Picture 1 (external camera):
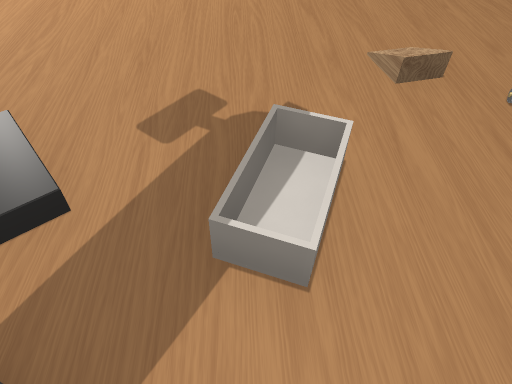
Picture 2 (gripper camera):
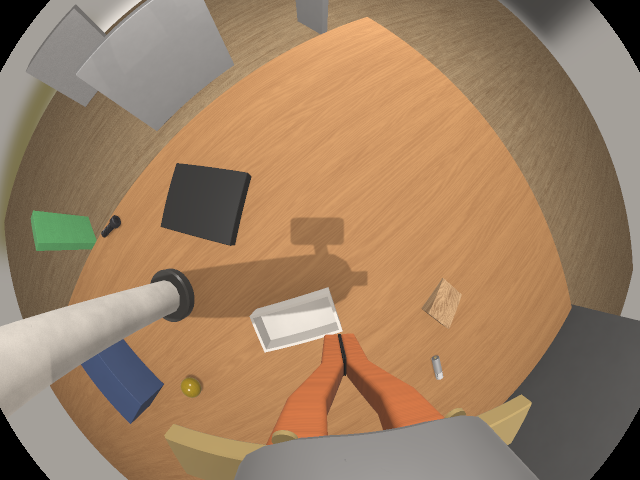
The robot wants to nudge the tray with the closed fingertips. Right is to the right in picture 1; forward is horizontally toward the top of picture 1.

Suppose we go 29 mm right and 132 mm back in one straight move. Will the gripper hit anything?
No
